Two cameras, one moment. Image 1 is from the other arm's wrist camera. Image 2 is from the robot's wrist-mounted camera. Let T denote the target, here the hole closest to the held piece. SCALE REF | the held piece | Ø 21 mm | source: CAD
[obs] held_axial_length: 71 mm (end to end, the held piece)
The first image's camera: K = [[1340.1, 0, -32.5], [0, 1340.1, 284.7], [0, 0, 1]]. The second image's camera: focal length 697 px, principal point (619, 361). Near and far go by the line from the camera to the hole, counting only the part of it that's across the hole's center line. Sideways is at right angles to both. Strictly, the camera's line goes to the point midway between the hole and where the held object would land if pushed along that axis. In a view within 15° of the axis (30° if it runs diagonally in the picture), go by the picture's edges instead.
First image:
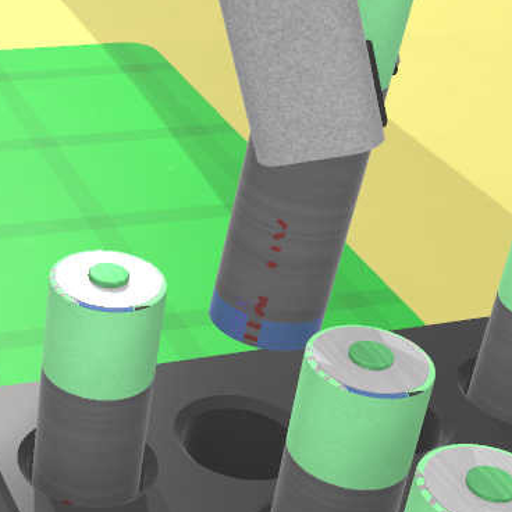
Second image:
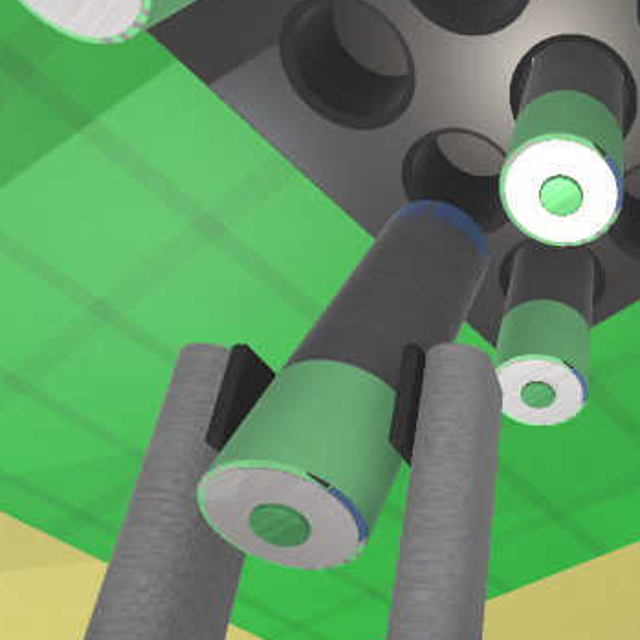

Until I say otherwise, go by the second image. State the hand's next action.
Swing the held piece's tail end 5° right, pivoting on its tip. Then slide it straight in.
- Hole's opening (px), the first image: (241, 435)
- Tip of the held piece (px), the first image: (263, 323)
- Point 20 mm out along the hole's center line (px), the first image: (257, 354)
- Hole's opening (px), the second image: (461, 185)
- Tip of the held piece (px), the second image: (438, 247)
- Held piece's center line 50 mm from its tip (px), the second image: (343, 413)
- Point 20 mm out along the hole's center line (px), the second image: (445, 229)
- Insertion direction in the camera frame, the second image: [0.00, -0.66, 0.76]
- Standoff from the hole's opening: 27.1 mm
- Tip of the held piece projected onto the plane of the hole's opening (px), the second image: (461, 185)
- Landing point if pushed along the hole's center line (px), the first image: (241, 435)
